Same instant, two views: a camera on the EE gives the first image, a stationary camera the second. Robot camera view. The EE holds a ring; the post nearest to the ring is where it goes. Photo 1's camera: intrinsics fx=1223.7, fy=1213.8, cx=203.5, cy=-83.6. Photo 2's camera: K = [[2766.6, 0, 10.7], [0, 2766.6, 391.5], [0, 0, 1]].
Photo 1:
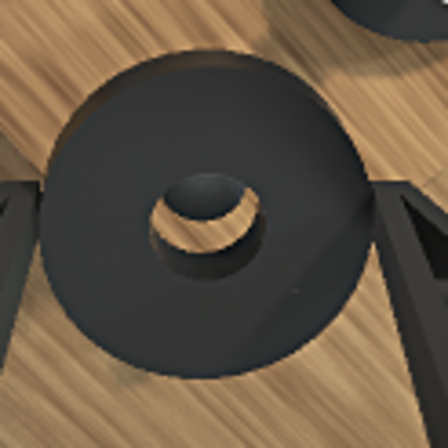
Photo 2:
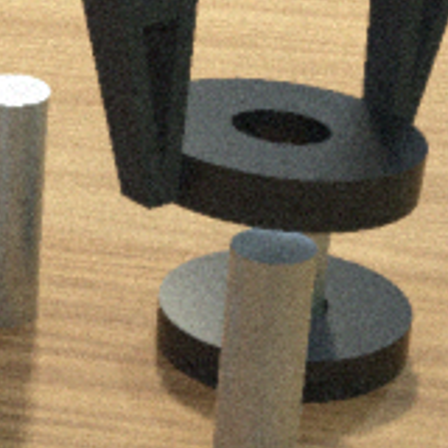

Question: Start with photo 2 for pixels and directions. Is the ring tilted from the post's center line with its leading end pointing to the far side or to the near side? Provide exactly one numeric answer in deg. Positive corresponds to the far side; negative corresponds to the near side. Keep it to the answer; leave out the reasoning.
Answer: -4

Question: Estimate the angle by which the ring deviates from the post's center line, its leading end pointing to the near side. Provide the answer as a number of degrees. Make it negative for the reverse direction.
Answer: +4

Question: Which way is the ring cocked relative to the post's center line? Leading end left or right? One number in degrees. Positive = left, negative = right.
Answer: +3

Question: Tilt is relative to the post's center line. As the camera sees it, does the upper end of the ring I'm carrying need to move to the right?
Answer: No

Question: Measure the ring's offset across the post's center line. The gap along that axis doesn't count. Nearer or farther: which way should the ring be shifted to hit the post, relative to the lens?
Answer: Nearer

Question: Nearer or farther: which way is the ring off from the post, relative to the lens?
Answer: Farther

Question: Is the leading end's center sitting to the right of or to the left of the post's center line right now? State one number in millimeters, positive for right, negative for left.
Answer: -1

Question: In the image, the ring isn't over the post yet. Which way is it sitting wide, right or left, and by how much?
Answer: Left, 1 mm
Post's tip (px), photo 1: (202, 179)
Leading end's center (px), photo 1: (202, 201)
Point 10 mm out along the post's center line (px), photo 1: (202, 215)
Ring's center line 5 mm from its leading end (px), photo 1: (206, 219)
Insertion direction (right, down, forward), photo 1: [0.00, -0.20, 0.98]
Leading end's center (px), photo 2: (273, 178)
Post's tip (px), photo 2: (273, 245)
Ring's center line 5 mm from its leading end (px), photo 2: (279, 141)
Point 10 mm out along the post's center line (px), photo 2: (280, 174)
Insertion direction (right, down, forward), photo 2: [-0.04, 0.88, 0.48]
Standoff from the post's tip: 9 mm
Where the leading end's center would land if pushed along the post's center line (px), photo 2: (267, 242)
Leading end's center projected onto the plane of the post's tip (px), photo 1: (202, 170)

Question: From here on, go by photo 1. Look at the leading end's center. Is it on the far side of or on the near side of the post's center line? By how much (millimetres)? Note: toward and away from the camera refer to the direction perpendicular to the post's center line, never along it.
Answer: 1 mm to the near side

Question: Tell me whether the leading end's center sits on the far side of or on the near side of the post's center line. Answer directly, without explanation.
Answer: Near side
